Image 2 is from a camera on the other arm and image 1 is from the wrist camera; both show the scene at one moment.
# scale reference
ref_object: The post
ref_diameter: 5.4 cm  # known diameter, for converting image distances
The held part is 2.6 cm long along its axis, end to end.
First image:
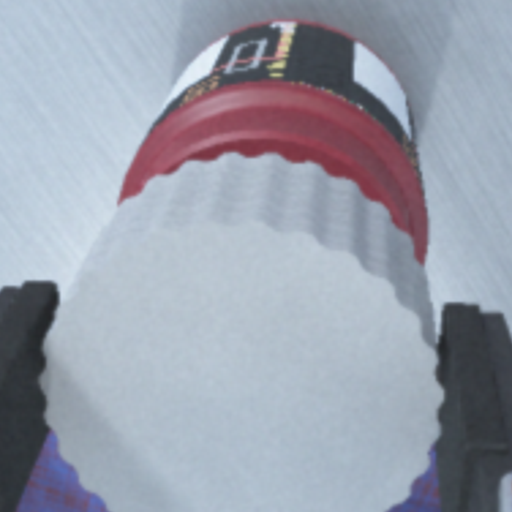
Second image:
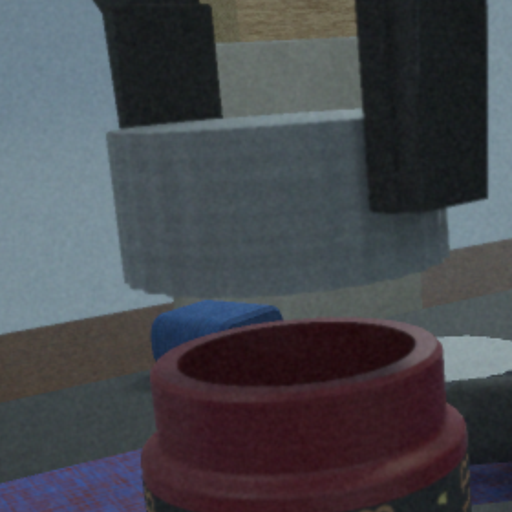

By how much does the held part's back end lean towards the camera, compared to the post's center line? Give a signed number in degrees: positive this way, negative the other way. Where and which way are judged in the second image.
0
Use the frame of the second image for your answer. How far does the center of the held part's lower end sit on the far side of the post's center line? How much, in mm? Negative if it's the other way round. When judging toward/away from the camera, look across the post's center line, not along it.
0.0
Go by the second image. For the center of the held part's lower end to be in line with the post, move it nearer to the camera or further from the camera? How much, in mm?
0.0 mm
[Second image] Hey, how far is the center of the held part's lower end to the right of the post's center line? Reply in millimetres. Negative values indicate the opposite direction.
-0.1
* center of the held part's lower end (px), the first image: (254, 320)
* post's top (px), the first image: (263, 275)
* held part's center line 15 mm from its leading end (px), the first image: (245, 368)
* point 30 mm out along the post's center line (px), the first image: (247, 363)
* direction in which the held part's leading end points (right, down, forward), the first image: [0.02, -0.46, 0.89]
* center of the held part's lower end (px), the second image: (288, 263)
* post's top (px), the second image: (297, 350)
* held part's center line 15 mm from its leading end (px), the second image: (281, 180)
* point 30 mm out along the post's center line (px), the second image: (282, 188)
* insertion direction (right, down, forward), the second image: [0.07, 0.97, 0.21]
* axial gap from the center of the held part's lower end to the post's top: 16.5 mm
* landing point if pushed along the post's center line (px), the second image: (296, 350)
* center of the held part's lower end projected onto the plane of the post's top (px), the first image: (263, 275)
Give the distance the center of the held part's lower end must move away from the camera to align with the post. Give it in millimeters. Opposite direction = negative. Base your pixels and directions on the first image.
0.0
